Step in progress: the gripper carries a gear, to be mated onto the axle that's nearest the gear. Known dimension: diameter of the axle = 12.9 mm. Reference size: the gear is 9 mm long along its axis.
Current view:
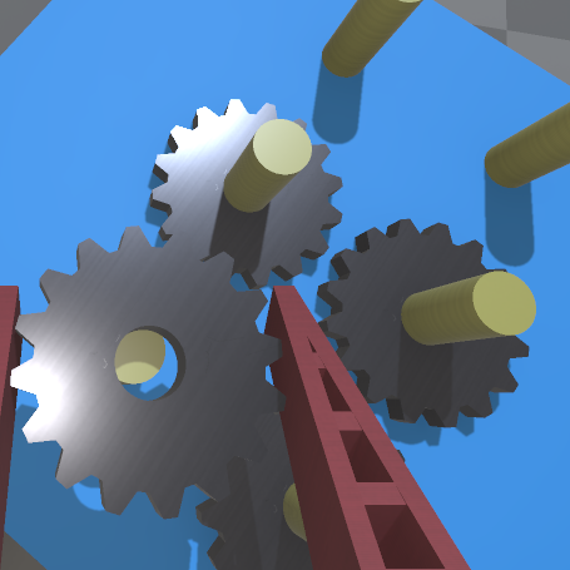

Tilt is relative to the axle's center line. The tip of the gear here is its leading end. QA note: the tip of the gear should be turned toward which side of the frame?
Right
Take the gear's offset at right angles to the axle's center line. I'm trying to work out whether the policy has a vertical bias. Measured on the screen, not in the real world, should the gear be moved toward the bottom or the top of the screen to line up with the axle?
Top
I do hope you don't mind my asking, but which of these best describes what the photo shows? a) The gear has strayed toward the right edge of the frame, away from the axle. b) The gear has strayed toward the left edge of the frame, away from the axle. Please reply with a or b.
a
